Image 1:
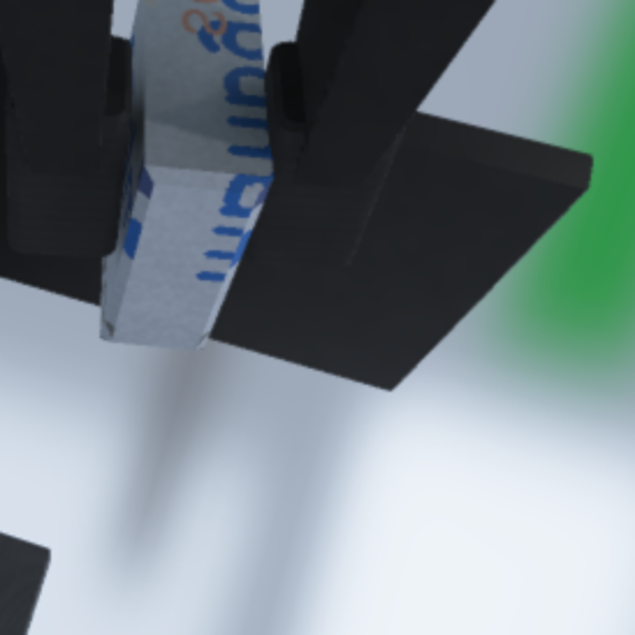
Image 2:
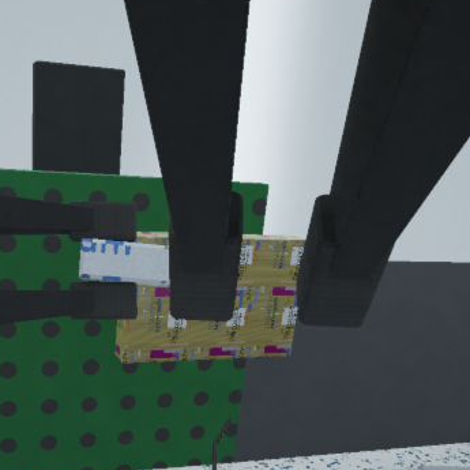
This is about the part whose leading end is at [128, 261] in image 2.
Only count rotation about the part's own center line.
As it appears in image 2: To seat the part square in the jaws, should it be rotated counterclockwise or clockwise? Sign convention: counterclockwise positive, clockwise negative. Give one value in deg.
5
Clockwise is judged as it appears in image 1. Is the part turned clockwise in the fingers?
Yes
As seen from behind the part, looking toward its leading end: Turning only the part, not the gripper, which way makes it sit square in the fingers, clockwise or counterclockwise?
Clockwise
